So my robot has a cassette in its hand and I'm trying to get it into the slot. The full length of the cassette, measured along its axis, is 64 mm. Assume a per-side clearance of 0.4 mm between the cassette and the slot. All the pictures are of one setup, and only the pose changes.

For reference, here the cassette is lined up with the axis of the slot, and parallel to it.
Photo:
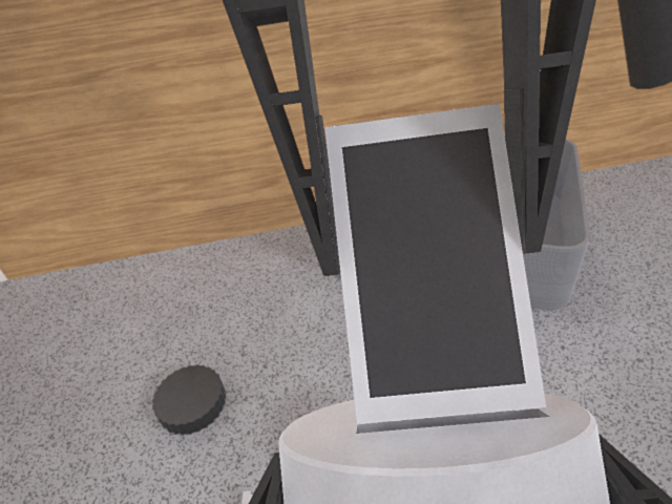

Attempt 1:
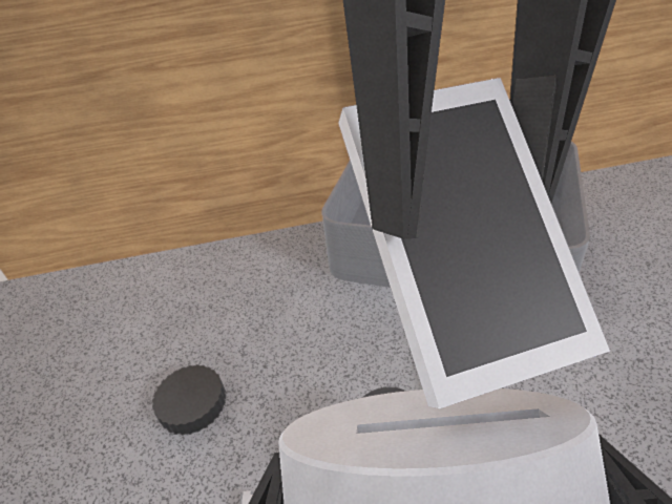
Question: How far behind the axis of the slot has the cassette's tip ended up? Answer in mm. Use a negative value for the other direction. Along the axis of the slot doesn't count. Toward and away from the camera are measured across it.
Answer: -1

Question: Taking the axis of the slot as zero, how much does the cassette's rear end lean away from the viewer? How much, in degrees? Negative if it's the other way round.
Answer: 2.0

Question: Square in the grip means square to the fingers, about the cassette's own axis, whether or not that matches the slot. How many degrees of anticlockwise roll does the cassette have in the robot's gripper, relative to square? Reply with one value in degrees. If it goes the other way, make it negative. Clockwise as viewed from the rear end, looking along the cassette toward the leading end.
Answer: -20.4
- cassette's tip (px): (519, 378)

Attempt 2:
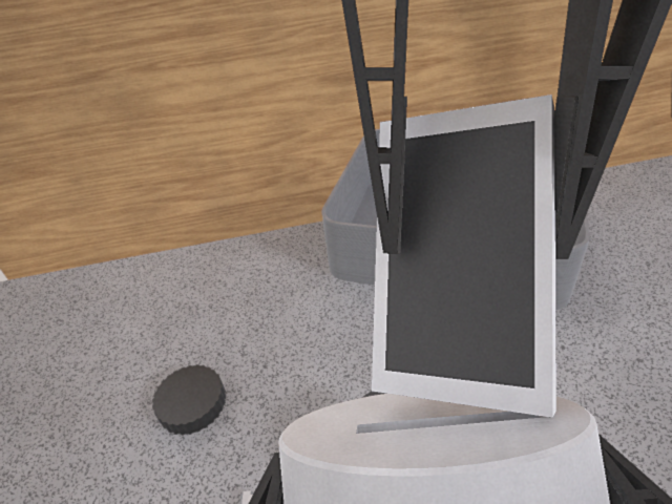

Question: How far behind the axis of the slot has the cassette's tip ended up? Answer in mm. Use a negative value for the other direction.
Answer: 3

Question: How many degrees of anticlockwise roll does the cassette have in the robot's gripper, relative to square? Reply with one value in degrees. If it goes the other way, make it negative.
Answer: -24.6
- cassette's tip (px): (457, 400)
